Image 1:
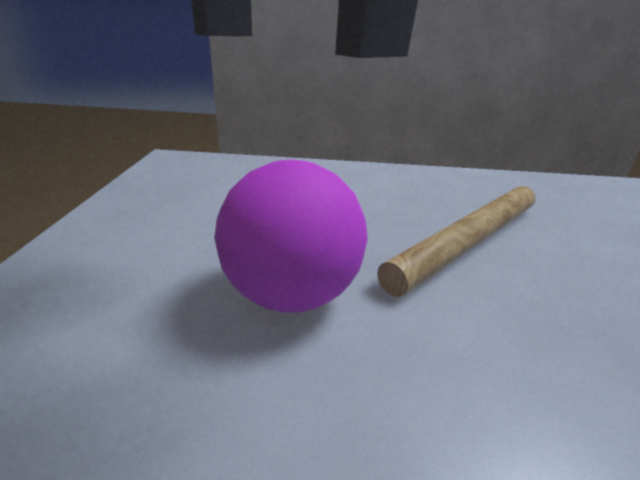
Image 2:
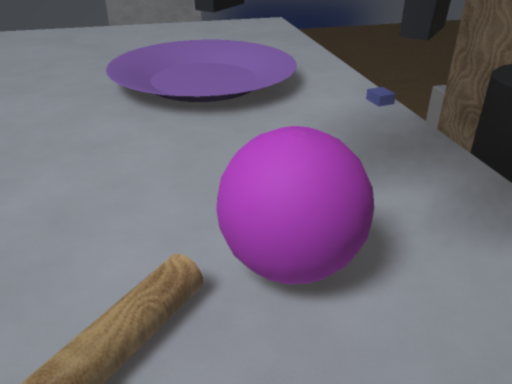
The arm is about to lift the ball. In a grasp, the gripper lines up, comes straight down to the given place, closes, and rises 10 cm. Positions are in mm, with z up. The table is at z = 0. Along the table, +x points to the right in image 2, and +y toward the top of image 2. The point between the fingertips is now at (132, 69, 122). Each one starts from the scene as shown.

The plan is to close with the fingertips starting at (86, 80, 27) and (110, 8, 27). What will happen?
A finger hits the ball on the way in.

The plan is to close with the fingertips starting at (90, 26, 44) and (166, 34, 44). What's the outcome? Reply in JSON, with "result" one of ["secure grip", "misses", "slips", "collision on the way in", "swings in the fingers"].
{"result": "slips"}

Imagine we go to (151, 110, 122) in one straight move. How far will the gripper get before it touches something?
All the way

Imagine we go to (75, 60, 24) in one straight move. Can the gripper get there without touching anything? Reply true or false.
false
